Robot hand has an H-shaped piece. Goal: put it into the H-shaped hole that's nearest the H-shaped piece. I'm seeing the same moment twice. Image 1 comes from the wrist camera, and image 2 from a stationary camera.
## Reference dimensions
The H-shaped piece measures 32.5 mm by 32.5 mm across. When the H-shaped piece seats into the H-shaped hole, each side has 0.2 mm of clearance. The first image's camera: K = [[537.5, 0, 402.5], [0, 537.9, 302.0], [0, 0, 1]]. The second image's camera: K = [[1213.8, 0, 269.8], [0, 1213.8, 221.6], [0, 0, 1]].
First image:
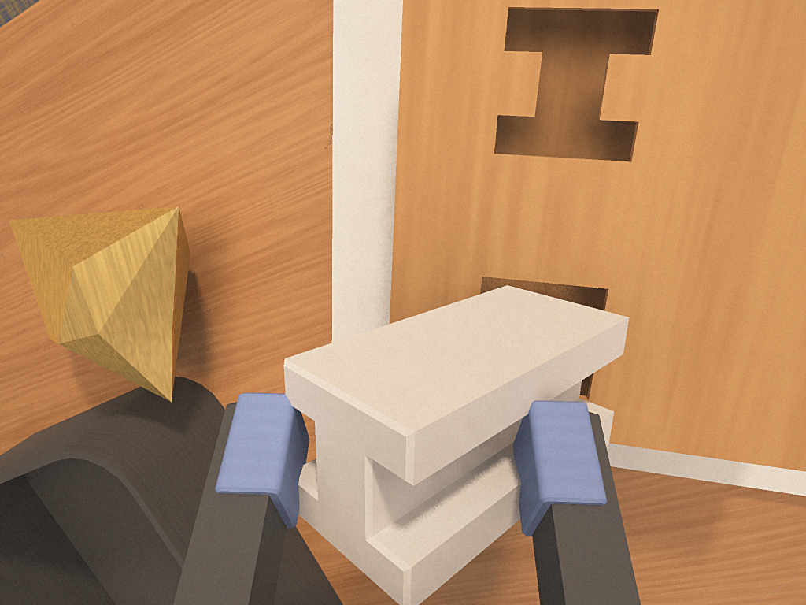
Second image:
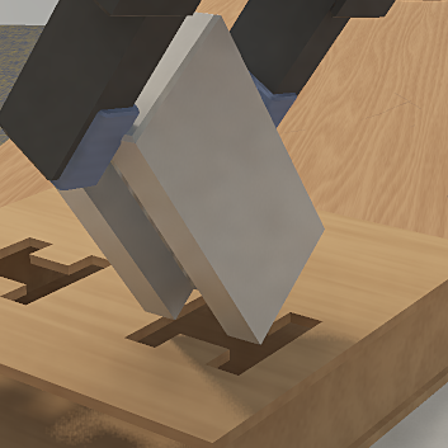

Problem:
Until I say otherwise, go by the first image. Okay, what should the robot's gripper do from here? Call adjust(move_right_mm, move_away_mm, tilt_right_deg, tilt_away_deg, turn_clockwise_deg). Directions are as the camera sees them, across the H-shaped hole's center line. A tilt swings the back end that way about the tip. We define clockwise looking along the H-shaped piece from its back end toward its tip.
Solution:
adjust(-4.7, -1.1, 34, 8, 2)
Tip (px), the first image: (557, 360)
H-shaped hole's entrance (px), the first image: (536, 339)
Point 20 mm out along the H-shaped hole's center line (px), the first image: (539, 370)
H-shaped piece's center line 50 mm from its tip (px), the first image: (420, 435)
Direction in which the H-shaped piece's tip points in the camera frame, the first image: [0.72, -0.21, 0.67]
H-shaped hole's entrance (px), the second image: (224, 329)
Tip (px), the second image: (235, 272)
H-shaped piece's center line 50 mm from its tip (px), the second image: (150, 130)
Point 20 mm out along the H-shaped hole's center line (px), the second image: (222, 249)
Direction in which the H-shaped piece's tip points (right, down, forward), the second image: [0.32, 0.60, 0.73]
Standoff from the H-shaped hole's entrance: 12.6 mm
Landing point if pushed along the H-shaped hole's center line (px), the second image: (237, 321)
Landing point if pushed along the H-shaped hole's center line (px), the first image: (554, 341)
